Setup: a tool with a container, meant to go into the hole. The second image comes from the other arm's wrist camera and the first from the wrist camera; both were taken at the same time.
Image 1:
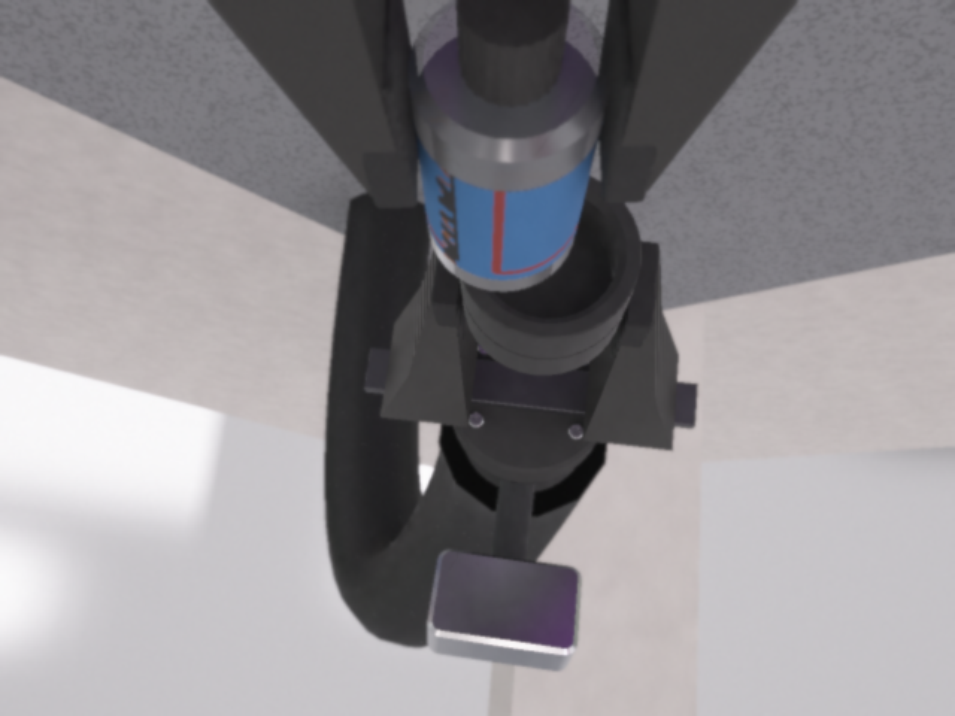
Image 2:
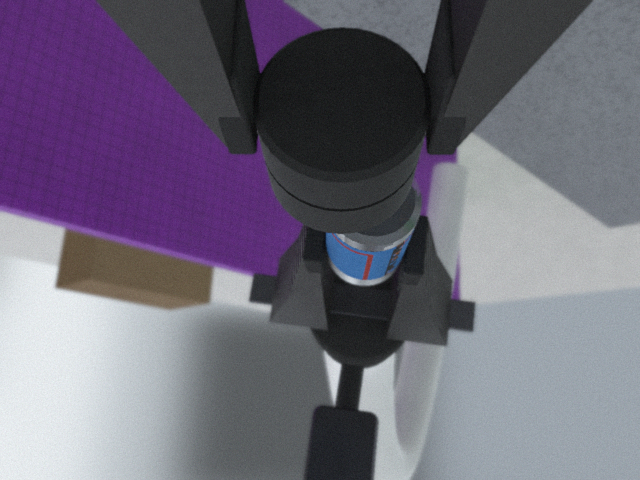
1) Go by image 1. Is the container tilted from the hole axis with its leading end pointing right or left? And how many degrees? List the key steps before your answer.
Leading end at (501, 227)
50 mm back along its center line: (510, 60)
If it were straight, that would be at (501, 69)
The difference has a component of 7.7 px right
At about 7.95 px/mm, that's 7.7 / 7.95 = 1.0 mm
Its tail end leans asin(1.0 / 50) = 1° that way, so its leading end points left
=> 1° left
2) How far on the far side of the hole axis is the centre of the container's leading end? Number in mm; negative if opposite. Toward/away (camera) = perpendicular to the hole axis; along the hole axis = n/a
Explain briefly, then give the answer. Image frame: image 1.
Image 1: leading end at (501, 227), hole at (549, 249)
Image 2: leading end at (374, 197), hole at (341, 166)
Let g be the gap along the axis, d the offset away from image 1's camera, and s the offset to the right in image 1
s ≈ -9.1 mm
In image 1 it looks 2.9 mm out along the axis: 0.37 g + 0.93 d + 0.06 s = 2.9
In image 2 it looks 8.3 mm out along the axis: 0.44 g - 0.9 d - 0.04 s = 8.3
Solving: g = 14.1 mm, d = -1.9 mm
=> -1.9
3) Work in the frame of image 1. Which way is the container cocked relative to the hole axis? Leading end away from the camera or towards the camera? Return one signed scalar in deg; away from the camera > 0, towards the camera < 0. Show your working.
Leading end at (501, 227)
50 mm back along its center line: (510, 60)
If it were straight, that would be at (501, 69)
The difference has a component of 9.1 px away from the camera
At about 7.03 px/mm, that's 9.1 / 7.03 = 1.3 mm
Its tail end leans asin(1.3 / 50) = 1° that way, so its leading end points towards the camera
=> -1
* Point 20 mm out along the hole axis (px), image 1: (555, 206)
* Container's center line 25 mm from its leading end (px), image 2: (368, 227)
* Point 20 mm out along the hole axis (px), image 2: (340, 197)
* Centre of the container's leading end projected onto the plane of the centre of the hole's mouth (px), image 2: (377, 174)
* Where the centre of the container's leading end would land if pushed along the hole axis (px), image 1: (502, 255)
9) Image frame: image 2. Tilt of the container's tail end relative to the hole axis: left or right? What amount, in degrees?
1° left
